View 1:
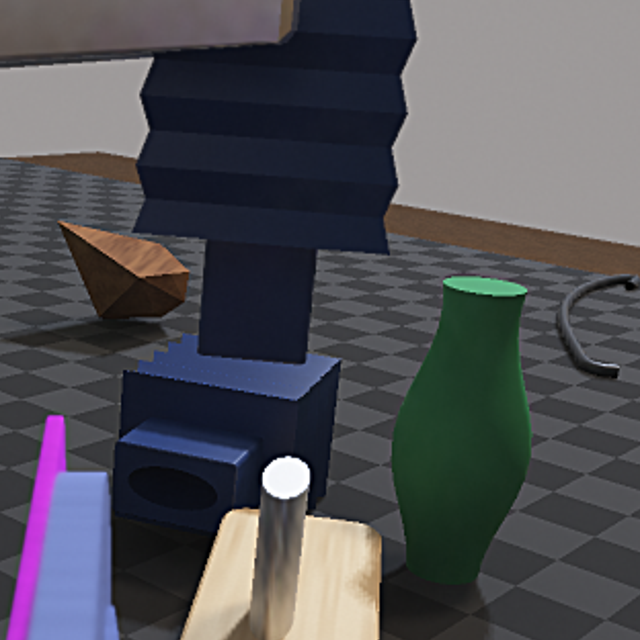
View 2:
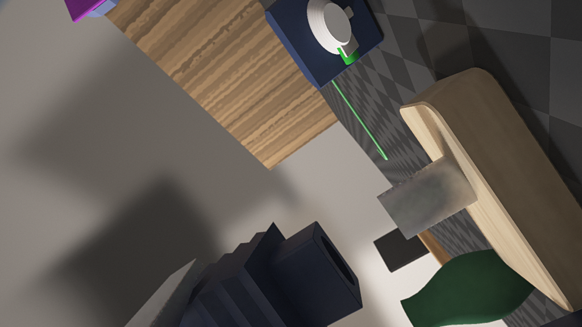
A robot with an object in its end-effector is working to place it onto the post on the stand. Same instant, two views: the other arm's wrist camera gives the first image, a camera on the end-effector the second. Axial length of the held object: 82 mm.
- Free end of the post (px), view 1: (286, 476)
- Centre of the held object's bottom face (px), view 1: (256, 337)
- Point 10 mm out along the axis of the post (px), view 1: (292, 422)
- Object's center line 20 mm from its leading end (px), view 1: (267, 220)
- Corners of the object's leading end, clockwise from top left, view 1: (214, 312), (310, 322), (305, 366), (196, 355)
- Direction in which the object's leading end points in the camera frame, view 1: [-0.06, 0.94, 0.32]
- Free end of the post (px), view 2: (391, 218)
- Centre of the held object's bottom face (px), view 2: (337, 260)
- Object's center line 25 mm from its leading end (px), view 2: (283, 291)
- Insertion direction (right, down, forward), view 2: [0.80, -0.57, -0.21]
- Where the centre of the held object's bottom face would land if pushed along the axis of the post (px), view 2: (397, 226)
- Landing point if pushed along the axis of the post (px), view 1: (244, 471)
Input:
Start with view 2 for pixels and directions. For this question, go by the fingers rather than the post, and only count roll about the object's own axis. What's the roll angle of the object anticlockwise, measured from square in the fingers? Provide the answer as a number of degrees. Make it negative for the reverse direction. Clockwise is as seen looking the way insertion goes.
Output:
16.3
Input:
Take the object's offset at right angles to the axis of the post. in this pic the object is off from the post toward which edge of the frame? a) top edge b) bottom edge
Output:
b
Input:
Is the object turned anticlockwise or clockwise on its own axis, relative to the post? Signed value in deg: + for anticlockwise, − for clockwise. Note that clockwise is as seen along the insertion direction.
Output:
2.4
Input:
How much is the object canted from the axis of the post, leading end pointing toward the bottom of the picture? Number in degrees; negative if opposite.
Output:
0.0
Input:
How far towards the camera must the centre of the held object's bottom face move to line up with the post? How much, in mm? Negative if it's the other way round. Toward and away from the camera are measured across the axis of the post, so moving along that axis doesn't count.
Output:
-6.7
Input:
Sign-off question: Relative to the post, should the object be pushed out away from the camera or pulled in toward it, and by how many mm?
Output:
Out away from the camera, 6.7 mm
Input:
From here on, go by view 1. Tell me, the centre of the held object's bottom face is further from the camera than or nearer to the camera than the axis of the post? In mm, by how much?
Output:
0.4 mm further
